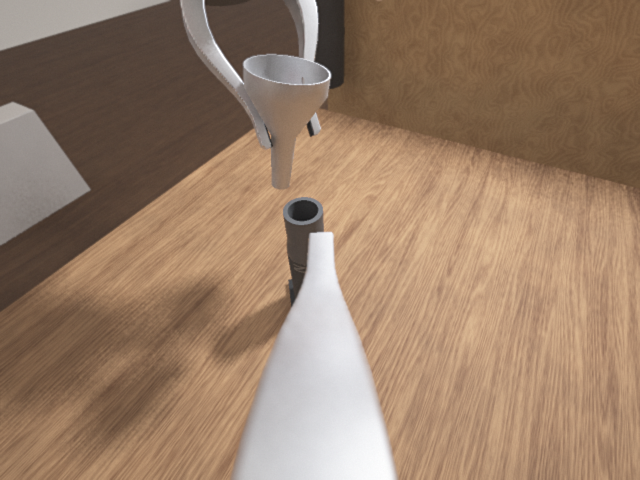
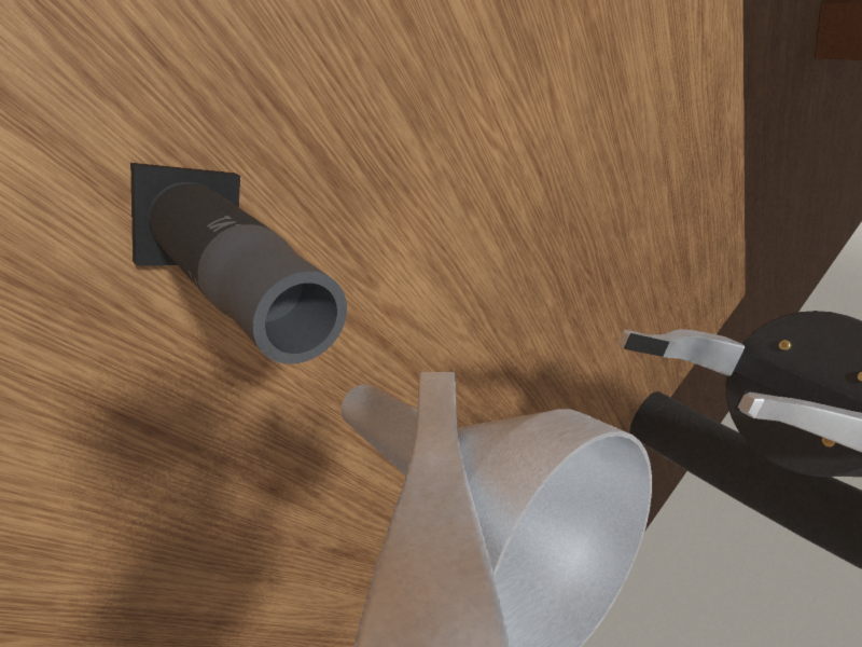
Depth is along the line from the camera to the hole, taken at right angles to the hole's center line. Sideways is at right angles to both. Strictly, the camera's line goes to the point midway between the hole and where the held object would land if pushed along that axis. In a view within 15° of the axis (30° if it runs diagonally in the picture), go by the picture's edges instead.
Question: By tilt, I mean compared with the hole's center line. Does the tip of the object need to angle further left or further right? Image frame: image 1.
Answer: Further right
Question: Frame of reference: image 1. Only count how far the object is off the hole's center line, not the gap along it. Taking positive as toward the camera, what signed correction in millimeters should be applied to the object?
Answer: -4.3 mm
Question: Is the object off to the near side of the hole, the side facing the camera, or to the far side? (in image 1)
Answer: near
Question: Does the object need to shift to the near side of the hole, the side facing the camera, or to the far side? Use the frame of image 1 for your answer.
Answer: far
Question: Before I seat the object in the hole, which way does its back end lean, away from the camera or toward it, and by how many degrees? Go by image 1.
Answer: Away from the camera, by 3 degrees.
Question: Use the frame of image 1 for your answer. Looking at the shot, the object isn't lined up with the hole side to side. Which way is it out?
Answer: Left
